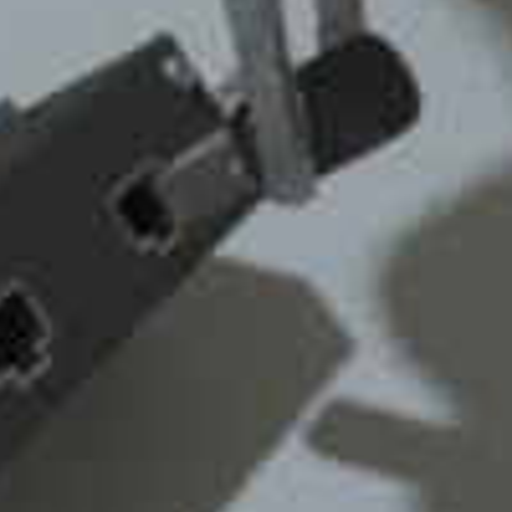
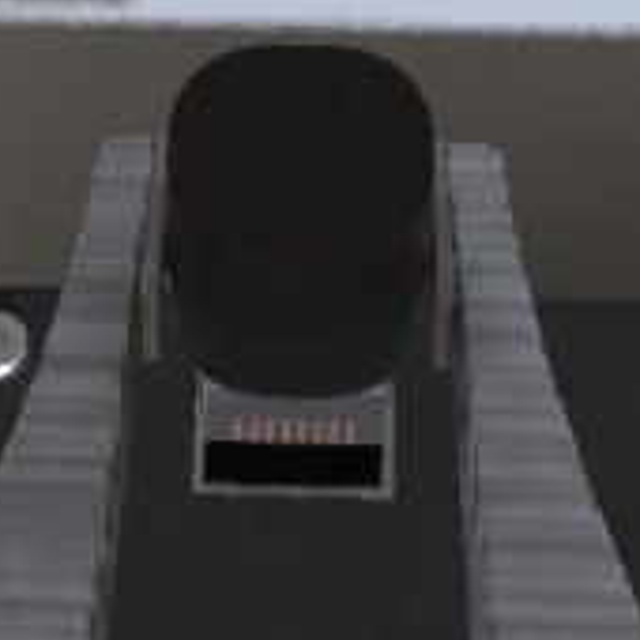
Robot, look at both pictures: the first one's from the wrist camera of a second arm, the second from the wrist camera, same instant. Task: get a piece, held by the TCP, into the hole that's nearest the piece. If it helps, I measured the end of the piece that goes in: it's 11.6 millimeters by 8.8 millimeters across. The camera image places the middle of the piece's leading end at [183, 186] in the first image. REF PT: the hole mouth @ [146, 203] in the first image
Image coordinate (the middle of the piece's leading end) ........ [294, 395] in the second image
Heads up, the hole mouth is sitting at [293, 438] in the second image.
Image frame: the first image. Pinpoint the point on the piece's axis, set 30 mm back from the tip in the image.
[360, 94]
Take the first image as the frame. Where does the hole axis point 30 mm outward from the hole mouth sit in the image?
[321, 123]
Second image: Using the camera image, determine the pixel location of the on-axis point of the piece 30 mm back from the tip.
[299, 178]
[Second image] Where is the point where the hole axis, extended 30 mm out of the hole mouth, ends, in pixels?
[297, 220]
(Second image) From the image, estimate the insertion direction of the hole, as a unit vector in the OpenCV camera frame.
[0.01, 0.52, 0.85]
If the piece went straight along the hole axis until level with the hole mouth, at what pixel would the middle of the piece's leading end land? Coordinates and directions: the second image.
[293, 438]
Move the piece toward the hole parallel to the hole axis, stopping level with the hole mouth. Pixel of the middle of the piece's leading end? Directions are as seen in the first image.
[146, 203]
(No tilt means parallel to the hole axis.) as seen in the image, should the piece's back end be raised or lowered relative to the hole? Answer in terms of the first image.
it should be lowered.
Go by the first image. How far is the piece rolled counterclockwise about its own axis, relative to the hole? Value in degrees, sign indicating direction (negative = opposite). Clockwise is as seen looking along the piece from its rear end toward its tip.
0
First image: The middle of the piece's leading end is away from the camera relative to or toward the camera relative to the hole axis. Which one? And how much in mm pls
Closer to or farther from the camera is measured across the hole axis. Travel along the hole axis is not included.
0.0 mm
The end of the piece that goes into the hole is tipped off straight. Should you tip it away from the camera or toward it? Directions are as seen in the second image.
toward
